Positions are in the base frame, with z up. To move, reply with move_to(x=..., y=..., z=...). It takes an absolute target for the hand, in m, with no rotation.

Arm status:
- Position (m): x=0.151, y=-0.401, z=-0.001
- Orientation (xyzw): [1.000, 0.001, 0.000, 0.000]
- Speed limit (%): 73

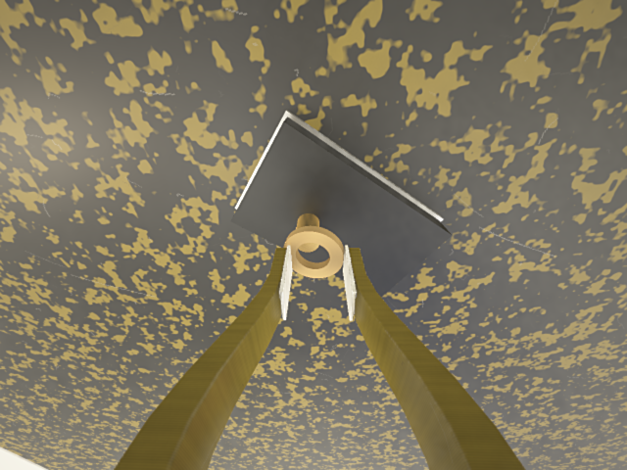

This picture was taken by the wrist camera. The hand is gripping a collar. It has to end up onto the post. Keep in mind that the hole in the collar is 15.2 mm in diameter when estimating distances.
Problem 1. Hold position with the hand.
move_to(x=0.151, y=-0.401, z=-0.001)
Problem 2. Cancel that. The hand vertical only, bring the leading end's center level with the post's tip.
move_to(x=0.151, y=-0.401, z=-0.008)
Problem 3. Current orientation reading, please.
[1.000, 0.001, 0.000, 0.000]
